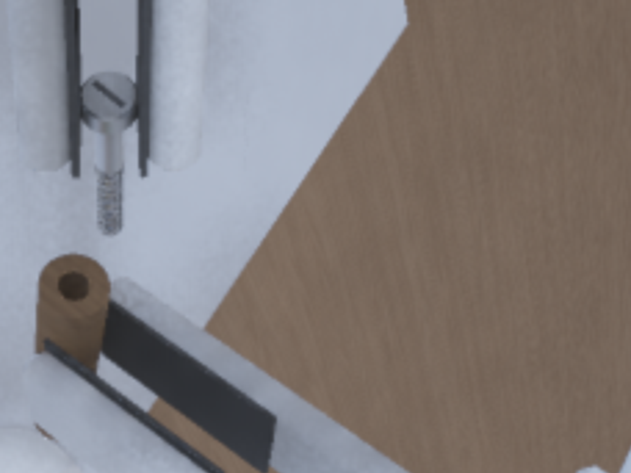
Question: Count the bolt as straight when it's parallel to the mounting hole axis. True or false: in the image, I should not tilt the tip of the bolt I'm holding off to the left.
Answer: False
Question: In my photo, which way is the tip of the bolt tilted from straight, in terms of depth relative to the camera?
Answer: Away from the camera
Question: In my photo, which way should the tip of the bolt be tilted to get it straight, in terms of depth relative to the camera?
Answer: Toward the camera
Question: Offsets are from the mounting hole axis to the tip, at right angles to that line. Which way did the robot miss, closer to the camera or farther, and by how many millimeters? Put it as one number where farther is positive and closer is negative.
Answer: +2.4 mm
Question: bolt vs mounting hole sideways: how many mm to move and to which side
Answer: 3.4 mm, left
